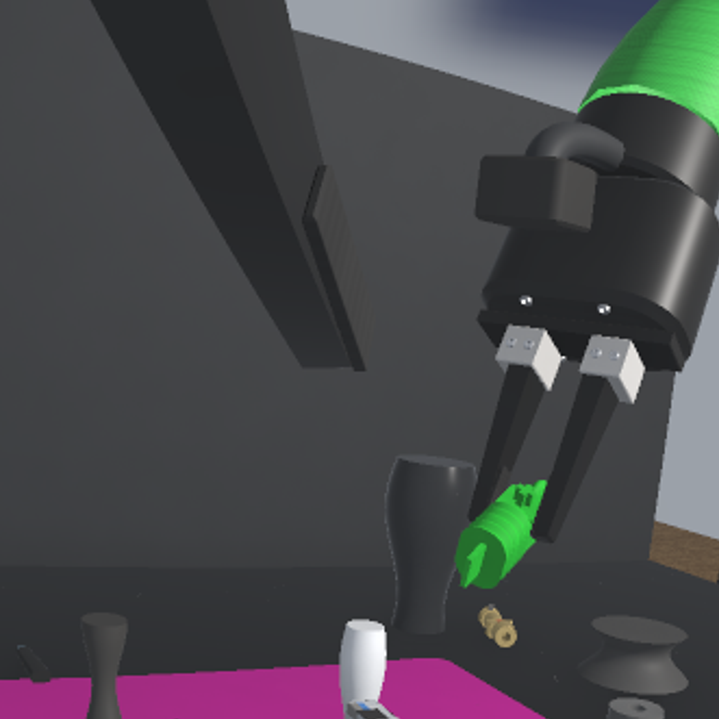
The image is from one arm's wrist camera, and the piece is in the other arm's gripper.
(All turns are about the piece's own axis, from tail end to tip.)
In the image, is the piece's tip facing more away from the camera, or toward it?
Toward
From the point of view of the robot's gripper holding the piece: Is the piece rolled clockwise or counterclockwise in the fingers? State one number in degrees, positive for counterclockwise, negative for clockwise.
20
